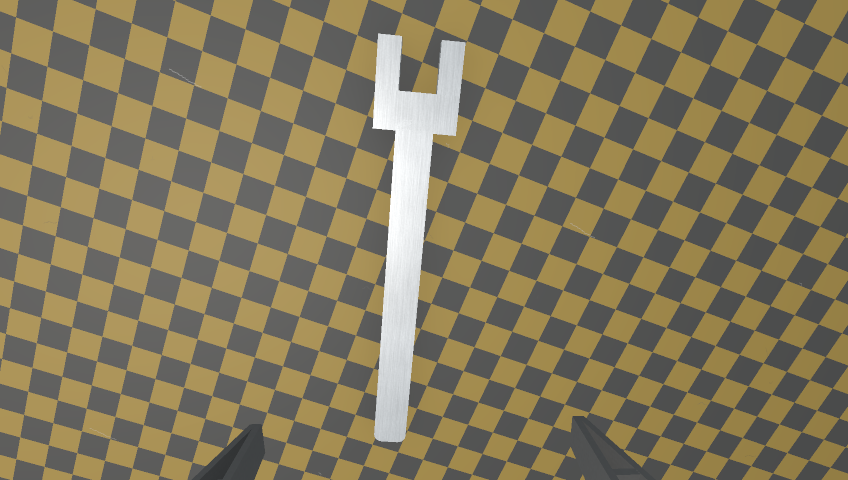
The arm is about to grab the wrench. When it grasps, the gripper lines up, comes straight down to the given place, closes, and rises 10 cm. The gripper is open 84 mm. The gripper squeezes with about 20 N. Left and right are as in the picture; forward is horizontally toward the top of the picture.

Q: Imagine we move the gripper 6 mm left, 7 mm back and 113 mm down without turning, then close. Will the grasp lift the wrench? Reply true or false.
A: true
